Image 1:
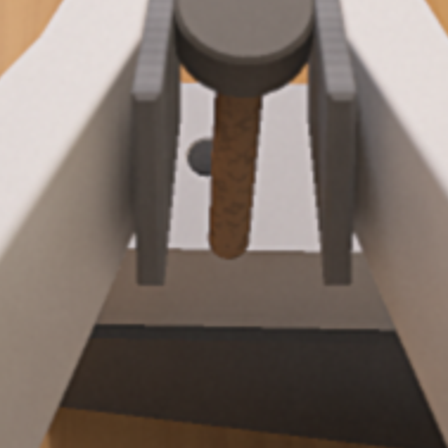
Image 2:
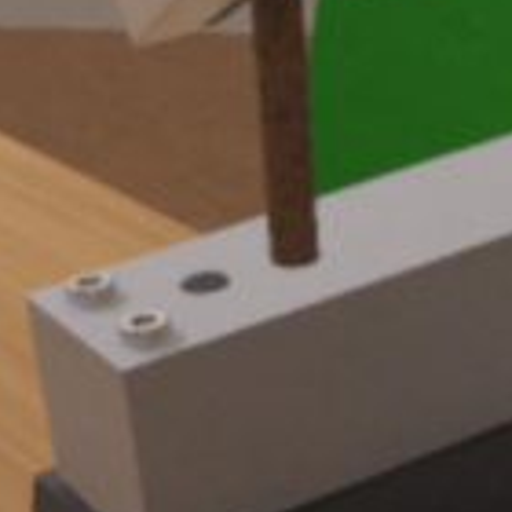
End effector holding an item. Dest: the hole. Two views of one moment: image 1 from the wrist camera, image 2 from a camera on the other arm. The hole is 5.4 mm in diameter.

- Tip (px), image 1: (228, 239)
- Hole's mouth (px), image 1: (207, 157)
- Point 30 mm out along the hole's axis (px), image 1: (201, 20)
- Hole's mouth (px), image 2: (205, 282)
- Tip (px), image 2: (294, 258)
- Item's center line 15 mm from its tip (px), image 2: (284, 116)
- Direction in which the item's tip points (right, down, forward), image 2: [0.08, 0.90, 0.42]
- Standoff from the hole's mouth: 6 mm
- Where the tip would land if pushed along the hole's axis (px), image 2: (301, 316)
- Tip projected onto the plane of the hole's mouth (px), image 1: (229, 263)

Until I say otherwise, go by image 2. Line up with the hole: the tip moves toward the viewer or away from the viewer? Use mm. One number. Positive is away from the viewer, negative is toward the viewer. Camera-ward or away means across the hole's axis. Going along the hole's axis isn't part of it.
+11

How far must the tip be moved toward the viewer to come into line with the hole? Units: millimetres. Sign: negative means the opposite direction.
-11

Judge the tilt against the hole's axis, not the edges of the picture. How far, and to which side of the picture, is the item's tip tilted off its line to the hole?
2° to the left

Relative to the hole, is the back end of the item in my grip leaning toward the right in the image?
Yes

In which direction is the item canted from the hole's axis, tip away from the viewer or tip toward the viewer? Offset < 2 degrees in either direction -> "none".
none
